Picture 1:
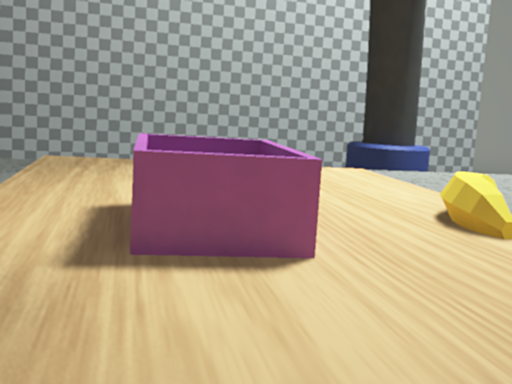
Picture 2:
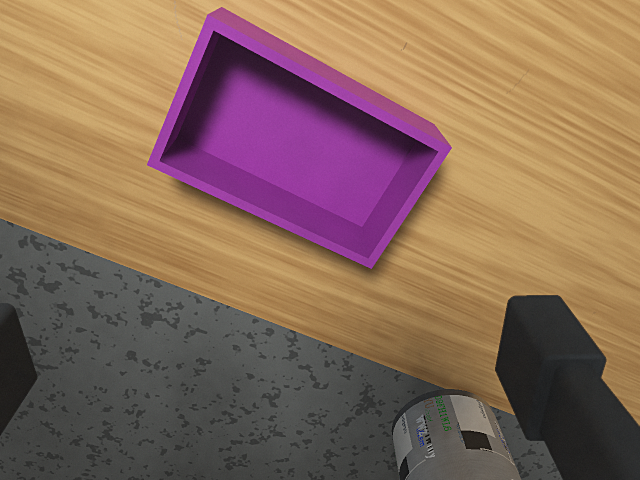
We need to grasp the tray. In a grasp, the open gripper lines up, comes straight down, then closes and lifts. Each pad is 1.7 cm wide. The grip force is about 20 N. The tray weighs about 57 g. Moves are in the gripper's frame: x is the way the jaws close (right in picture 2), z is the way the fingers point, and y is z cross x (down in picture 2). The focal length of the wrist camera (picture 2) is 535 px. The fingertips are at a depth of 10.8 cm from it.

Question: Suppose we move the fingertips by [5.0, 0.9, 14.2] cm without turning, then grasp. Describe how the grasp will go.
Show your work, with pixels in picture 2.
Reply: Open fingertips: [296, 155] and [508, 152]
Their height above the table: 1.7 cm
Way in: clear.
The fingers overlap it by 1.9 cm from their tips.
Width at the pads: 1.2 cm
Once gripped, the pads press on it head-on.
Weight: about 57 g
Center of mass: [299, 140], 5.6 cm horizontally from the middle of where it's gripped
The pads can hold that.
Answer: It's held firmly, and lifts cleanly.

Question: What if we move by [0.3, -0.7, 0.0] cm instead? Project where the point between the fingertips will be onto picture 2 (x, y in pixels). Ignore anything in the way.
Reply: [279, 307]

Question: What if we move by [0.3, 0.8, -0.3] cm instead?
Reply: [279, 378]

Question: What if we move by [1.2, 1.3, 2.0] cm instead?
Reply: [323, 329]

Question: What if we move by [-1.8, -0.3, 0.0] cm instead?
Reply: [175, 328]

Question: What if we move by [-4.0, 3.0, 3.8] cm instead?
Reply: [143, 341]

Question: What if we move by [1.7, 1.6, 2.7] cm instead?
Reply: [343, 322]

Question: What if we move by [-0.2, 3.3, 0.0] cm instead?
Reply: [262, 454]

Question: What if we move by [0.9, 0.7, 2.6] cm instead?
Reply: [312, 295]
